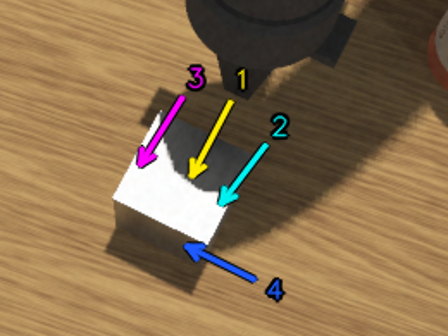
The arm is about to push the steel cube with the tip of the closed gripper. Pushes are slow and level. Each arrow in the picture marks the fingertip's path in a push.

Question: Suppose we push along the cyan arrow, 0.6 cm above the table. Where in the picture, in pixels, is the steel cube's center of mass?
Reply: [181, 192]

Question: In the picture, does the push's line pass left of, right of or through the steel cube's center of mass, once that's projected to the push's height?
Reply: Right of it

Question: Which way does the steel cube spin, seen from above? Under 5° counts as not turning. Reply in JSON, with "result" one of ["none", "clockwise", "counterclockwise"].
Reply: {"result": "clockwise"}
